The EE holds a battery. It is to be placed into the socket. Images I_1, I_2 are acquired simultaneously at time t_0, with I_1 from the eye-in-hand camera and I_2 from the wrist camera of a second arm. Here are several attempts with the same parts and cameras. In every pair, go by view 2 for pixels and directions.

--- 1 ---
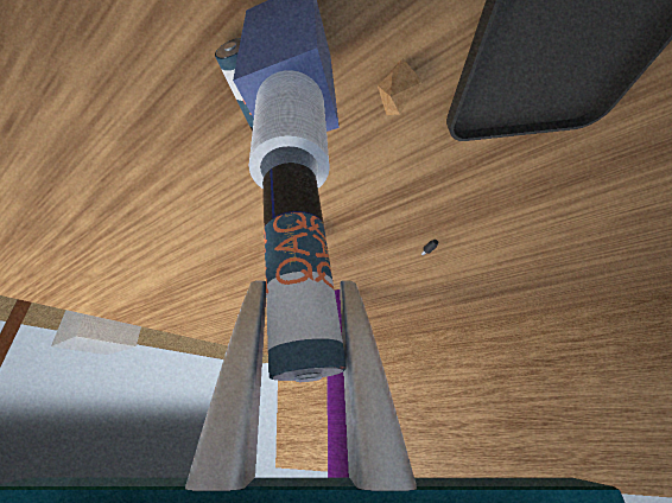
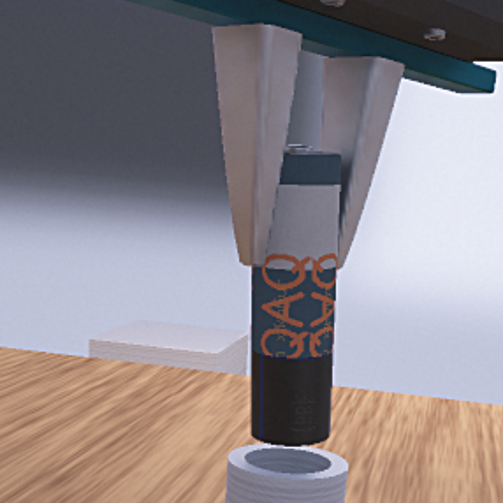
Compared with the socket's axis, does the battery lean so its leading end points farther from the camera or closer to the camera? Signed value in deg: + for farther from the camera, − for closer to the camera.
3

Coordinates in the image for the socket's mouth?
[288, 460]

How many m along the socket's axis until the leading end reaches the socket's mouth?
0.0071 m

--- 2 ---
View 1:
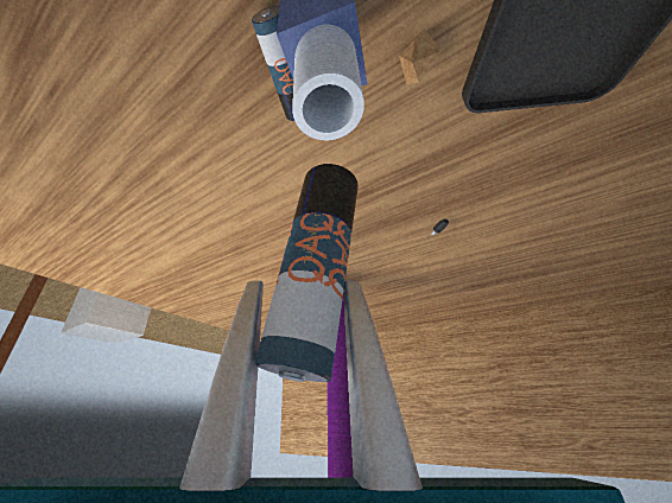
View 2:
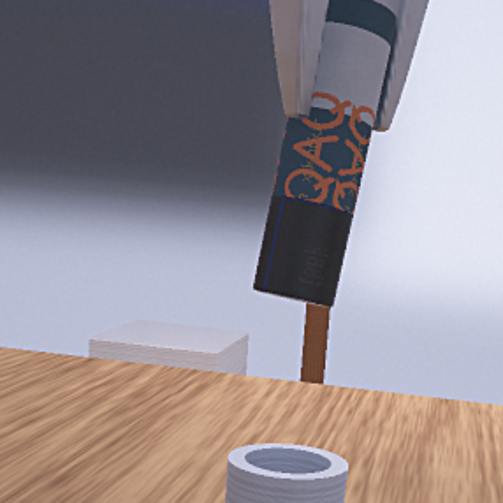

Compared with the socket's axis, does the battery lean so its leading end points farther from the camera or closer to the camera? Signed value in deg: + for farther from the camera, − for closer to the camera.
-8

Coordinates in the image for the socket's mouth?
[288, 460]

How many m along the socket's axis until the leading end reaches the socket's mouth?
0.0420 m

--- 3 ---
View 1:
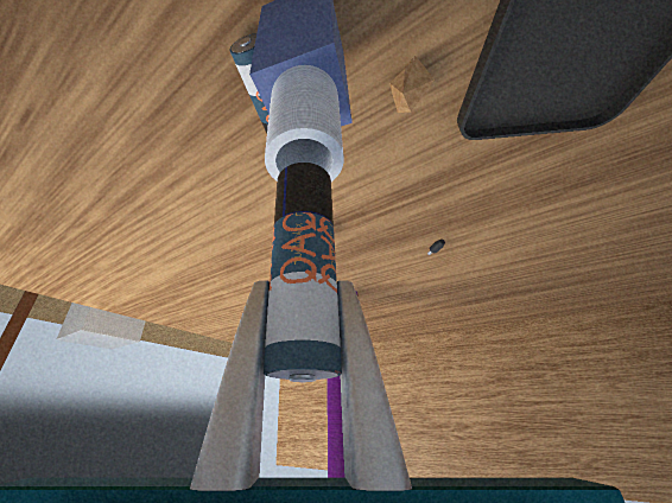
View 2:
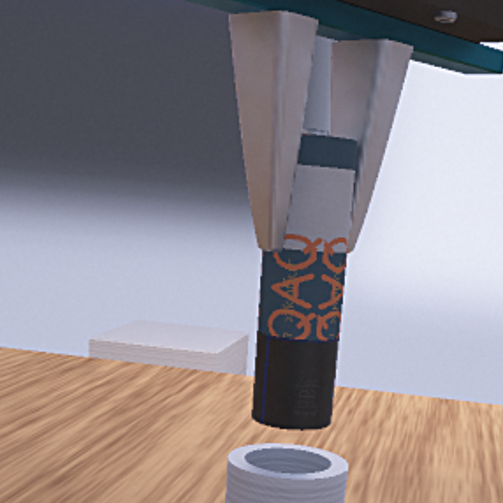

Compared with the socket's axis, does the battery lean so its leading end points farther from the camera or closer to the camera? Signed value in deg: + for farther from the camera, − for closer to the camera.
0

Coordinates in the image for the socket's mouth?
[288, 460]

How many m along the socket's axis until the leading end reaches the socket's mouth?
0.0109 m

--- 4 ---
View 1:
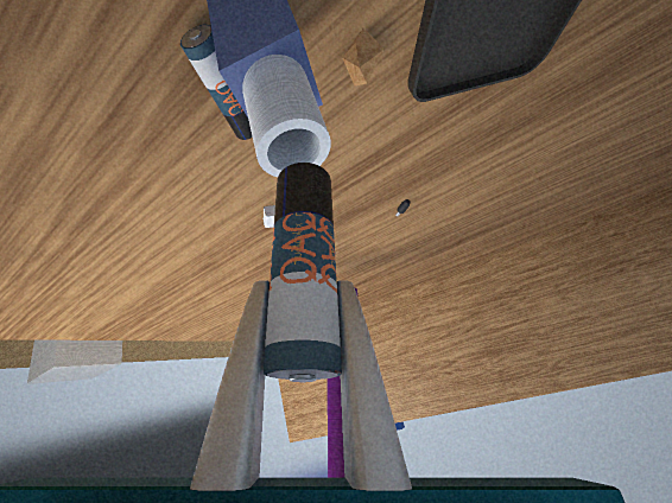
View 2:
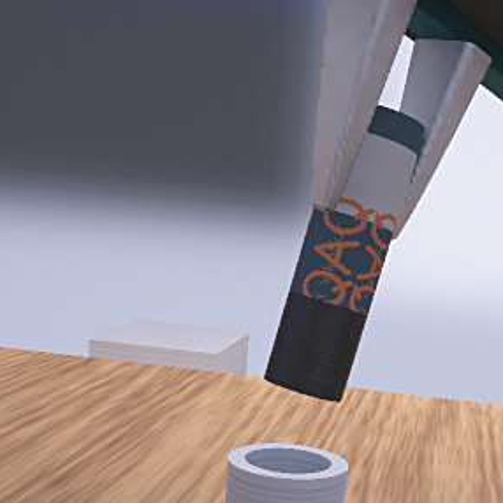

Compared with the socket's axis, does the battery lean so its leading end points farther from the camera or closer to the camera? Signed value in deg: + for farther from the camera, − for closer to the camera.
-7

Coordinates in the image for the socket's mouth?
[288, 460]

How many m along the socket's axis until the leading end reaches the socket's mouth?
0.0194 m
